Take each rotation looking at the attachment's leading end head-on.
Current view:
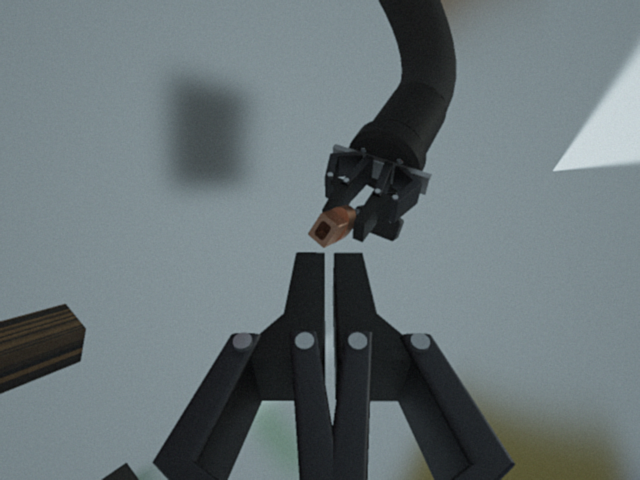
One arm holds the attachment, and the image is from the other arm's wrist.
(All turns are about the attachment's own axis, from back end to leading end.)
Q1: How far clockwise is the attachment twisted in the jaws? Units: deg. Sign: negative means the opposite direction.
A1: +18
